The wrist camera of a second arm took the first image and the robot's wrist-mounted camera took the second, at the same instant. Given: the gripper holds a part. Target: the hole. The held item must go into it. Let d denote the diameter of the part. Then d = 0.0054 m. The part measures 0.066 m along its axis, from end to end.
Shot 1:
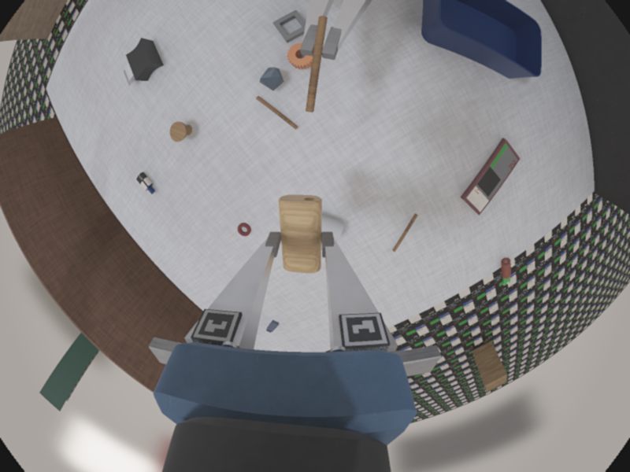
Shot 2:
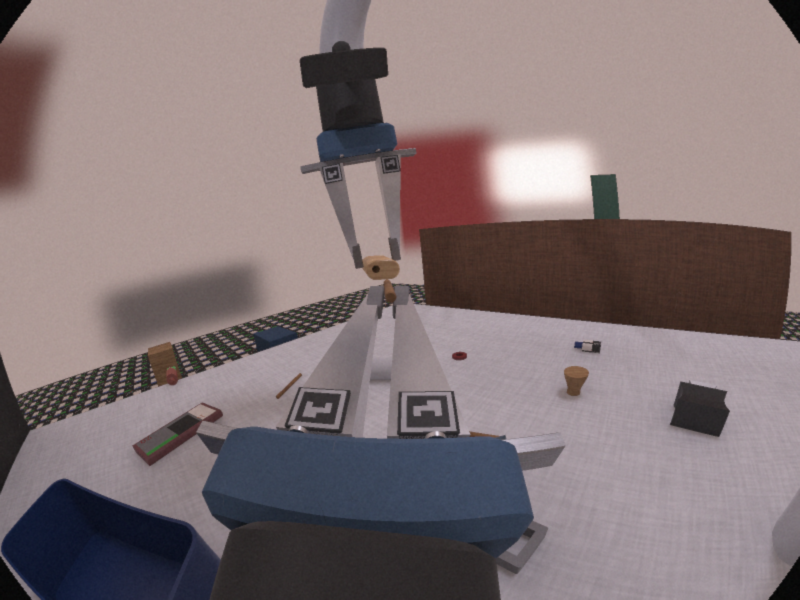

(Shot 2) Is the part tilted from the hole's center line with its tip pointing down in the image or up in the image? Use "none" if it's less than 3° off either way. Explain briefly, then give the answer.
Tip at [387, 283]
50 mm back along its center line: [389, 292]
If it were straight, that would be at [402, 298]
The difference has a component of 5.9 px up in the image
At about 1.84 px/mm, that's 5.9 / 1.84 = 3.2 mm
Its tail end leans asin(3.2 / 50) = 4° that way, so its tip points down in the image
Answer: Down
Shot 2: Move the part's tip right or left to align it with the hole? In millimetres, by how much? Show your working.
Tip at [387, 283], hole at [375, 269]
Gap along the axis ≈ 57.9 mm
Pushed straight in, it lands at [376, 272]
Its miss has a component of 0.2 px right
Scale that way ≈ 1.12 px/mm
Offset = 0.2 / 1.12 = 0.2 mm
Answer: 0.2 mm left
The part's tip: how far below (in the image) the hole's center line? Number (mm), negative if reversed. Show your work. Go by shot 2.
Tip at [387, 283], hole at [375, 269]
Gap along the axis ≈ 57.9 mm
Pushed straight in, it lands at [376, 272]
Its miss has a component of 3.8 px down in the image
Scale that way ≈ 1.12 px/mm
Offset = 3.8 / 1.12 = 3.4 mm
Answer: 3.4
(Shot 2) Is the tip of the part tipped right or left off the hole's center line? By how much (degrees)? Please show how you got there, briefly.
Tip at [387, 283]
50 mm back along its center line: [389, 292]
If it were straight, that would be at [402, 298]
The difference has a component of 13.0 px left
At about 1.84 px/mm, that's 13.0 / 1.84 = 7.1 mm
Its tail end leans asin(7.1 / 50) = 8° that way, so its tip points right
Answer: 8° right
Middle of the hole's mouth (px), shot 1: [309, 199]
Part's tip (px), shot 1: [309, 112]
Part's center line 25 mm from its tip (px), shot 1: [314, 74]
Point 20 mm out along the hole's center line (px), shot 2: [379, 271]
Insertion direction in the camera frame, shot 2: [-0.21, -0.21, 0.95]
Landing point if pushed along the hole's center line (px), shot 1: [310, 197]
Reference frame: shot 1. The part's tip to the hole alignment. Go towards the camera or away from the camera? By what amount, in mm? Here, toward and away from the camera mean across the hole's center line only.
3.3 mm towards
